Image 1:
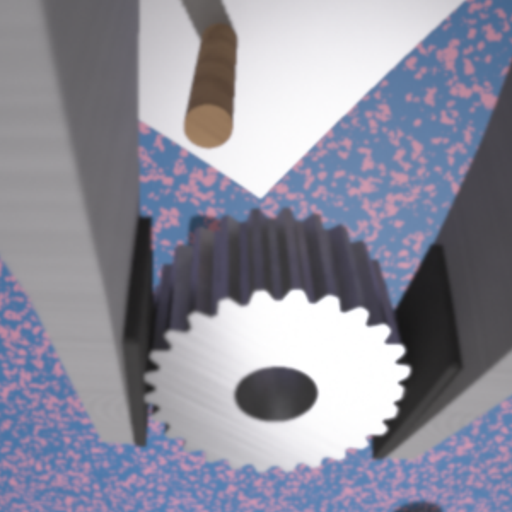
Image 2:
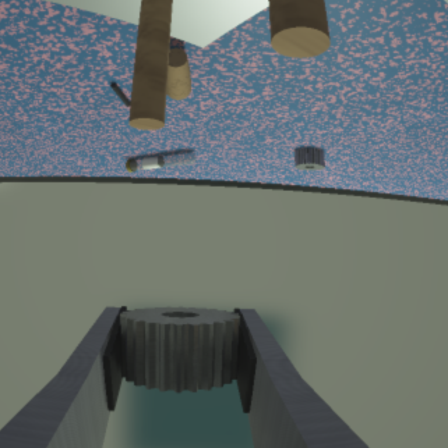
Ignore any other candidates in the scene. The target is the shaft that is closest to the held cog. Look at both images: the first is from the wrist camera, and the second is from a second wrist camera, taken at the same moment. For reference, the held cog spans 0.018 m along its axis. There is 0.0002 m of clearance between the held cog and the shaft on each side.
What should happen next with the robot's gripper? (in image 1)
Move the held cog 12.3 mm to the left and 1.7 mm toward the viewer. Then guide it straight on.
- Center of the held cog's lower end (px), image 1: (271,306)
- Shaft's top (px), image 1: (208,127)
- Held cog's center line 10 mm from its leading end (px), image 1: (274,353)
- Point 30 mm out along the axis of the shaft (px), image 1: (199,200)
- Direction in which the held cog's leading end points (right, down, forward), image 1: [0.01, -0.77, 0.64]
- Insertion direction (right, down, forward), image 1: [0.04, -0.78, 0.62]
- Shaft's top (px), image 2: (146,124)
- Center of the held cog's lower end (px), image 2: (180,314)
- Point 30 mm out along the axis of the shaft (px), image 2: (140,223)
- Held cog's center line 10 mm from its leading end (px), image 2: (179,347)
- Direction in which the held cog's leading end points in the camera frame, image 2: [0.02, -1.00, 0.04]
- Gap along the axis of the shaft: 55.8 mm
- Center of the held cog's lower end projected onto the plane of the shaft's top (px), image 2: (188,126)
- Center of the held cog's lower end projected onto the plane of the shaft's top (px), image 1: (265,136)
